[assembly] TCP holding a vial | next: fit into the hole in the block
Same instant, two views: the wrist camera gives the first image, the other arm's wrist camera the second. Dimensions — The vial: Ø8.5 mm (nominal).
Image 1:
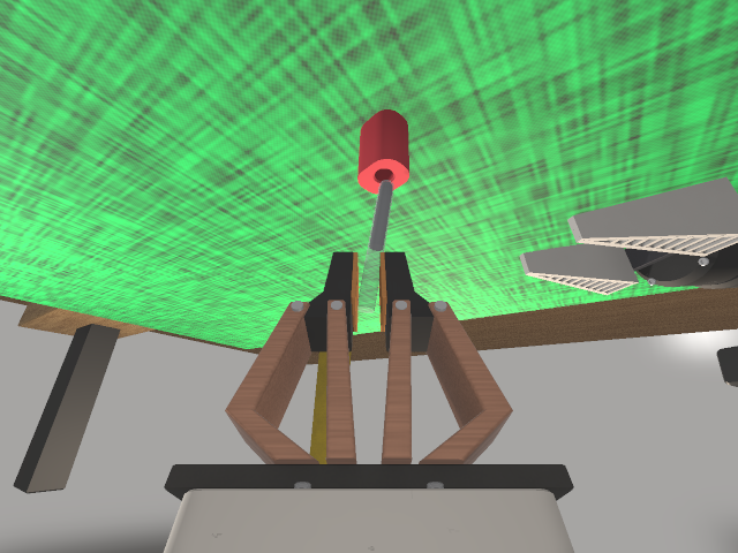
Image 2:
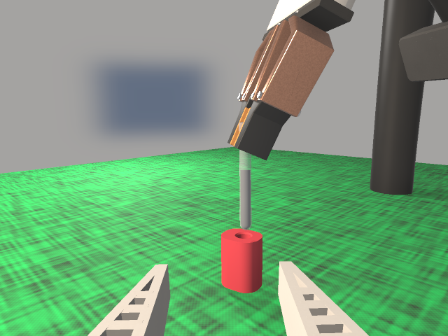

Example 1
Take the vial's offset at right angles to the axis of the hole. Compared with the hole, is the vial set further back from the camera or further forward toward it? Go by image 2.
Further forward
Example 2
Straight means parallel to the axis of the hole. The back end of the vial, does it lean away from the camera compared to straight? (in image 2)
Yes
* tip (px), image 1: (387, 181)
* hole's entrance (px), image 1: (384, 176)
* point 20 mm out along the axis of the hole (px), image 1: (383, 204)
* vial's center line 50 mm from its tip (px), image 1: (374, 257)
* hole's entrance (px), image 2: (243, 235)
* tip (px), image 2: (245, 229)
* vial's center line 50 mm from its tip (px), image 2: (245, 162)
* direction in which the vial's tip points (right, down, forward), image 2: [0.01, 1.00, 0.04]
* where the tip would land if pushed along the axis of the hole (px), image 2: (245, 236)
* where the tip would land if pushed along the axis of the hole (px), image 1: (387, 175)
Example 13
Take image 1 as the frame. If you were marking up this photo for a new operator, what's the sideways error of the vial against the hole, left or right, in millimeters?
Right, 2.0 mm
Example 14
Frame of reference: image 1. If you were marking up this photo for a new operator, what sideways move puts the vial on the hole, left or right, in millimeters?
Left, 2.0 mm
